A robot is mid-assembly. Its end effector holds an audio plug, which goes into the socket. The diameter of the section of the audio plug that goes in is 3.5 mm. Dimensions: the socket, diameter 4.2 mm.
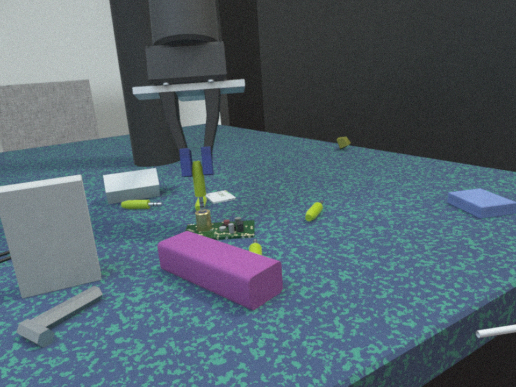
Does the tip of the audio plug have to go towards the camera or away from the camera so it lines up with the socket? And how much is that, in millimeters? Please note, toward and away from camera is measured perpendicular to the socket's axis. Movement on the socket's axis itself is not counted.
Can't tell exactly from this view: somewhere between 5.0 mm towards and 7.0 mm away. I'd look again from closer, or from another side.
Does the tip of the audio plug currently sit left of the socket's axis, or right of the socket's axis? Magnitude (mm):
0.0 mm
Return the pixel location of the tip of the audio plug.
(202, 211)
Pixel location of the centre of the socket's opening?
(202, 211)
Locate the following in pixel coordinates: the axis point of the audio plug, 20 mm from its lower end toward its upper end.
(199, 188)
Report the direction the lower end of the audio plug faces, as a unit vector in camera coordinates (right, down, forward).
[0.08, 0.95, 0.29]
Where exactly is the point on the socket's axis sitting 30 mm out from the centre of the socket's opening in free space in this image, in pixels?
(198, 176)
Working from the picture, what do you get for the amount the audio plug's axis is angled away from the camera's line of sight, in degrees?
71
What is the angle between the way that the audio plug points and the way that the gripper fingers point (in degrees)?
16
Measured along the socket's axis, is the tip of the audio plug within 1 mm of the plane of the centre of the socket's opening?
Yes
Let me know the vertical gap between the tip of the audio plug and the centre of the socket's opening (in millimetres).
0.2
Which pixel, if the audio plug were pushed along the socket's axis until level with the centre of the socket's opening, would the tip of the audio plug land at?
(202, 211)
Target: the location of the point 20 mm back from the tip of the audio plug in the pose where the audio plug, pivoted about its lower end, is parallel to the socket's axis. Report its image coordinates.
(199, 188)
